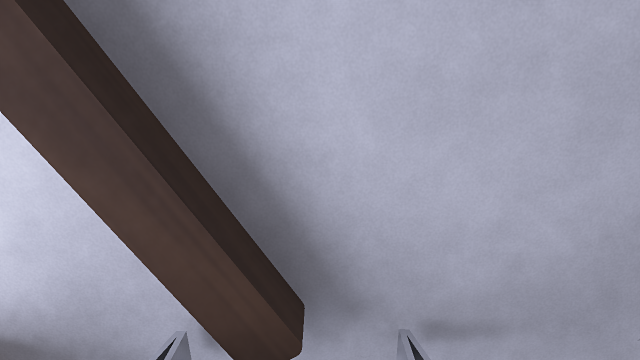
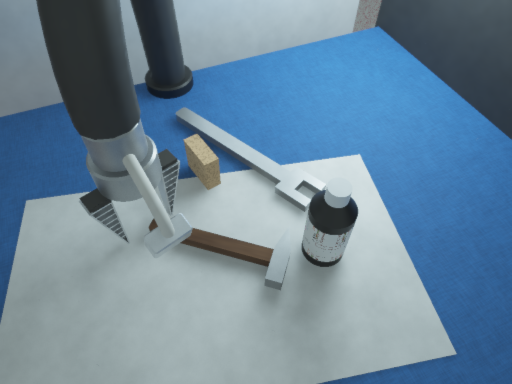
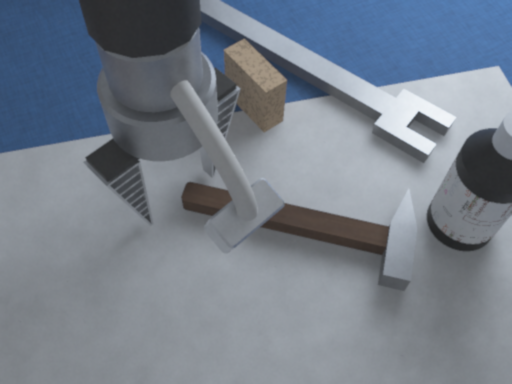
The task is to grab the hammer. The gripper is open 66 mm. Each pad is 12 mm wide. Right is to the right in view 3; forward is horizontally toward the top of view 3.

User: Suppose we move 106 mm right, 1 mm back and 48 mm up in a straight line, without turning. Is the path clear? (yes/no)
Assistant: yes
